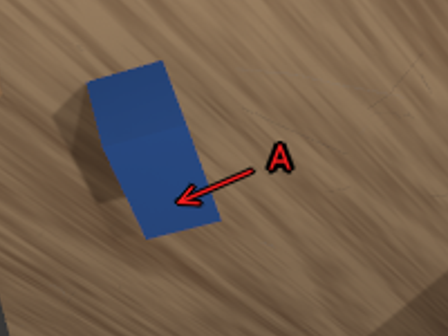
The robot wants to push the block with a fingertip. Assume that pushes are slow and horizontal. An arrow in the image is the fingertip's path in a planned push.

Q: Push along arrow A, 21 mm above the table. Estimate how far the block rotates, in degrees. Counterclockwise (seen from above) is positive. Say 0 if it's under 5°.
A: -33
